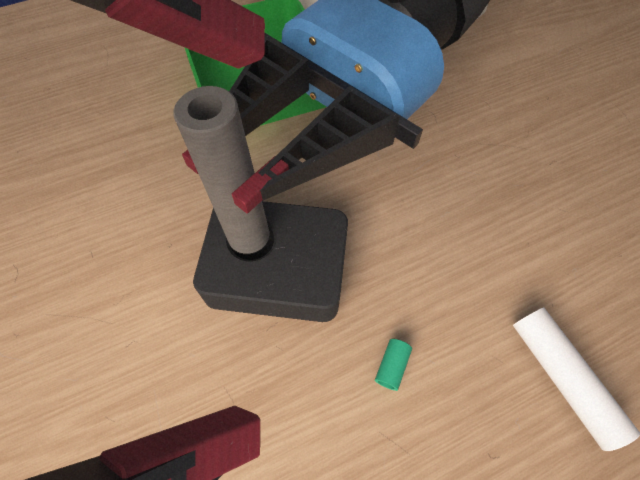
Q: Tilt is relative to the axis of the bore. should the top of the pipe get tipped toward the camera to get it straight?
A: yes
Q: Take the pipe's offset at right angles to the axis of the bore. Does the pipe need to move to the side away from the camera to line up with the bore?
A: No
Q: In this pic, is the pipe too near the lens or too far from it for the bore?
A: Too far
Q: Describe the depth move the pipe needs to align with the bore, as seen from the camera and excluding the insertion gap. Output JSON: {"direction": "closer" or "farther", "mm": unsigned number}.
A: {"direction": "closer", "mm": 2}
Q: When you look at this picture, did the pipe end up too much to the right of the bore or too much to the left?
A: left
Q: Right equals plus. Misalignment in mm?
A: -1 mm
